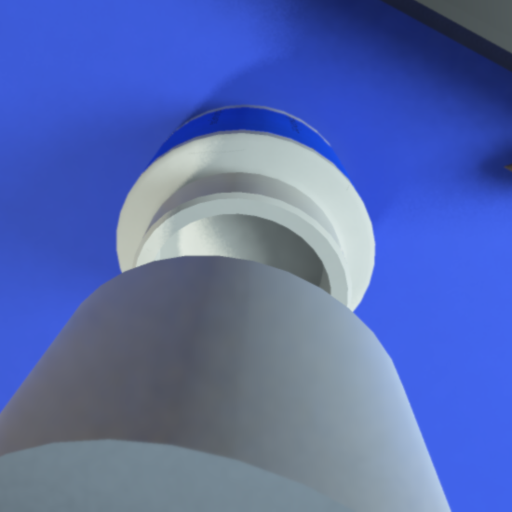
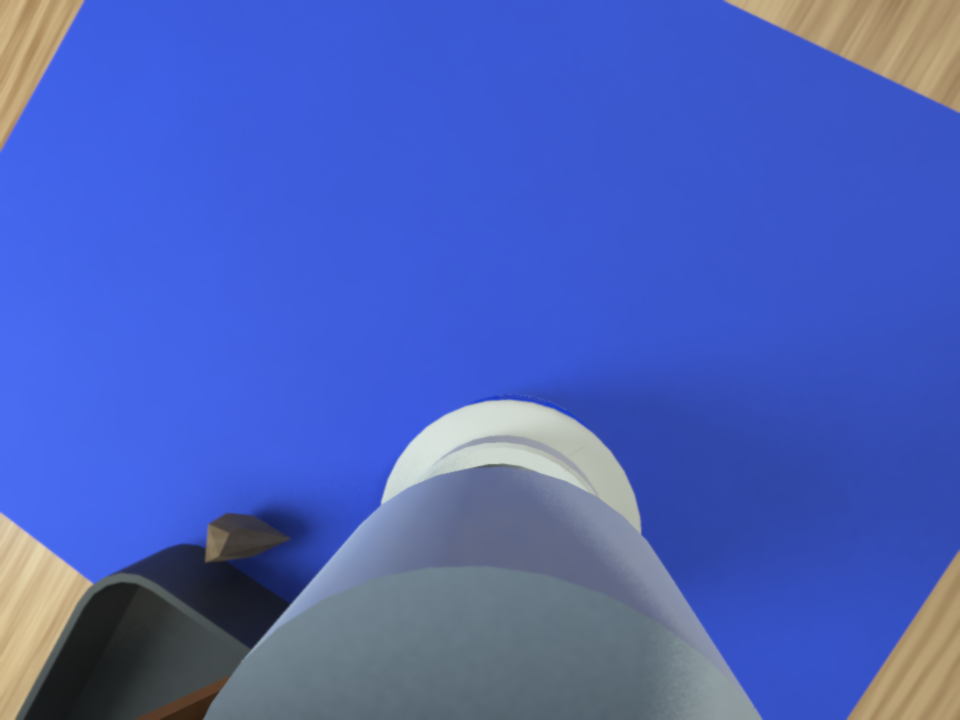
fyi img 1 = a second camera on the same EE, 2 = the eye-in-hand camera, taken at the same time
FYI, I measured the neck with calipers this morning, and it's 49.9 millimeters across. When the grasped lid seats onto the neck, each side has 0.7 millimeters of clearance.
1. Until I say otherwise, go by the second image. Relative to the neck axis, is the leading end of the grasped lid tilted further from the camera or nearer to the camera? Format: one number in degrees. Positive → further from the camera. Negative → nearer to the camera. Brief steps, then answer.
Leading end at [497, 648]
10 mm back along its center line: [493, 700]
If it were straight, that would be at [491, 695]
The difference has a component of 5.0 px further from the camera
At about 7.86 px/mm, that's 5.0 / 7.86 = 0.6 mm
Its back end leans asin(0.6 / 10) = 3° that way, so its leading end points nearer to the camera
=> -3

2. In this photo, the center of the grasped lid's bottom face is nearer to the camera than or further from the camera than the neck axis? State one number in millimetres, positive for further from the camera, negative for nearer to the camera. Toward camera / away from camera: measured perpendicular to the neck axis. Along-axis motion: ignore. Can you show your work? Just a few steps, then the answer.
The second image: leading end at [497, 648], neck at [501, 557]
The first image: leading end at [217, 413], neck at [236, 295]
Let g be the gap along the axis, d the offset away from the second image's camera, and s the offset to the right in the second image
s ≈ 1.8 mm
In the second image it looks 12.4 mm out along the axis: 0.37 g + 0.93 d - 0.02 s = 12.4
In the first image it looks 18.1 mm out along the axis: 0.59 g - 0.8 d - 0.07 s = 18.1
Solving: g = 31.8 mm, d = 0.7 mm
=> 0.7

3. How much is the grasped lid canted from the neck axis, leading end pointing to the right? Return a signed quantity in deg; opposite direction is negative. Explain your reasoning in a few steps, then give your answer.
Leading end at [497, 648]
10 mm back along its center line: [493, 700]
If it were straight, that would be at [491, 695]
The difference has a component of 3.4 px to the right
At about 7.91 px/mm, that's 3.4 / 7.91 = 0.4 mm
Its back end leans asin(0.4 / 10) = 2° that way, so its leading end points to the left
=> -2
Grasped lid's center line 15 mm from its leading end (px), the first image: [203, 509]
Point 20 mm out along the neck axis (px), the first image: [232, 362]
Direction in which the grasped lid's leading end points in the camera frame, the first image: [0.19, -0.29, 0.94]
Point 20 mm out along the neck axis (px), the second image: [493, 602]
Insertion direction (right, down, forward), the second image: [0.12, 0.03, 0.99]
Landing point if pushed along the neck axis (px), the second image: [508, 562]
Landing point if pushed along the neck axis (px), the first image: [229, 291]

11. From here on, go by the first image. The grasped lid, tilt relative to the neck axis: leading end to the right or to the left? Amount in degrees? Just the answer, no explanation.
Right, 2 deg

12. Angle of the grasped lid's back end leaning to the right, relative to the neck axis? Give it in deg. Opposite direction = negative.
-2
